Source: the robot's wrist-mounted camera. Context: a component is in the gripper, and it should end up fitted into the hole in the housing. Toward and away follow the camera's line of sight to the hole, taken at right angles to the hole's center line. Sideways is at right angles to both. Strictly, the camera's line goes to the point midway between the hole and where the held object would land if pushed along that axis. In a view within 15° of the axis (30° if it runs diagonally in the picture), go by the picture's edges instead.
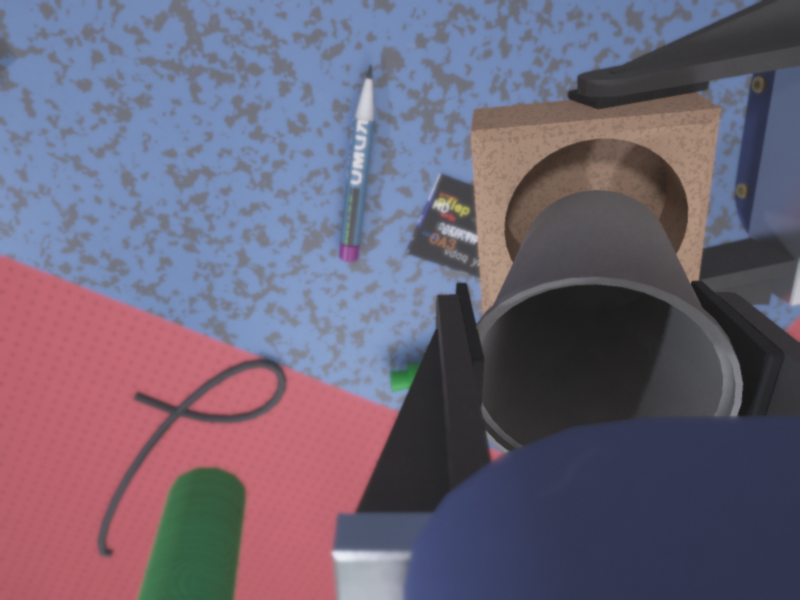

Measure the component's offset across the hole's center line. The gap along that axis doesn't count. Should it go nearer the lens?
Yes
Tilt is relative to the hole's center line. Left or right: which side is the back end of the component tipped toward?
Left
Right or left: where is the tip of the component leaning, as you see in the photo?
right
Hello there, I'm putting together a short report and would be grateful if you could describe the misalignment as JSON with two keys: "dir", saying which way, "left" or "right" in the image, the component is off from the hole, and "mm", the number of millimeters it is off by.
{"dir": "left", "mm": 2.3}
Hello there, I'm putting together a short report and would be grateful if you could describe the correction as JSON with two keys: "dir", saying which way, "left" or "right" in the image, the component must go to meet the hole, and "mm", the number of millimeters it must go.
{"dir": "right", "mm": 2.3}
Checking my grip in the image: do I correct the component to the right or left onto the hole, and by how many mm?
Right, 2.3 mm
